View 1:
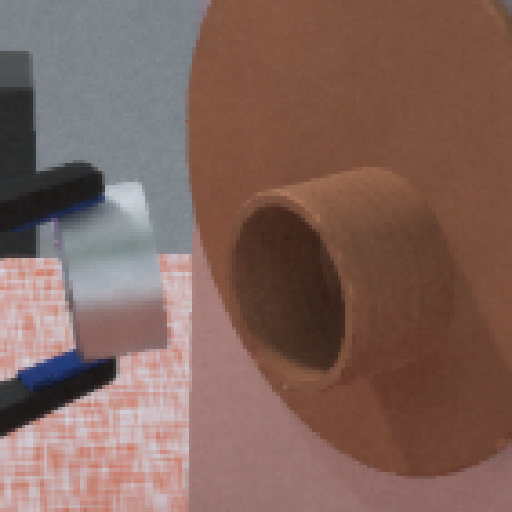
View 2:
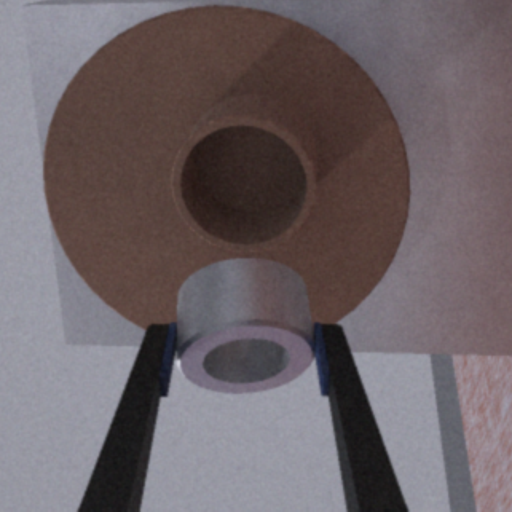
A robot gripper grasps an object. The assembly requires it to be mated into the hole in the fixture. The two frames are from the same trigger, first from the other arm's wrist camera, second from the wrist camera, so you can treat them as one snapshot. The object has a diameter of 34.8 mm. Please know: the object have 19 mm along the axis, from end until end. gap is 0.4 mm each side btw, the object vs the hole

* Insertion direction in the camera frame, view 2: [0.08, -0.28, 0.96]
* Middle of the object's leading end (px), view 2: (242, 297)
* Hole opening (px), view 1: (286, 293)
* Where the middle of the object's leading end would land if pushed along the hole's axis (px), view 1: (208, 249)
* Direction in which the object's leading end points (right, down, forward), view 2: [-0.08, -0.66, 0.75]
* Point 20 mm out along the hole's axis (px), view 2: (234, 216)

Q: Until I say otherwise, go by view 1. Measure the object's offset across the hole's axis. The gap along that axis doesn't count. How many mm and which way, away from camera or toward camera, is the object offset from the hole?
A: 23.1 mm away from the camera.

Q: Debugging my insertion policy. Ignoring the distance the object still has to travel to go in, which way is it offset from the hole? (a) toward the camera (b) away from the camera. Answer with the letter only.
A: b
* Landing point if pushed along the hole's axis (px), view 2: (247, 272)
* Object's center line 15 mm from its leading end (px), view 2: (245, 348)

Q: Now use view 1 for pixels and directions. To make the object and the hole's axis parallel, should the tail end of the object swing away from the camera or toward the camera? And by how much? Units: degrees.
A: Toward, 26.4°
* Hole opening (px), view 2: (243, 186)
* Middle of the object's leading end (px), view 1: (152, 264)
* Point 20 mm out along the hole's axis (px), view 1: (203, 318)
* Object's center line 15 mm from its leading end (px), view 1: (80, 277)
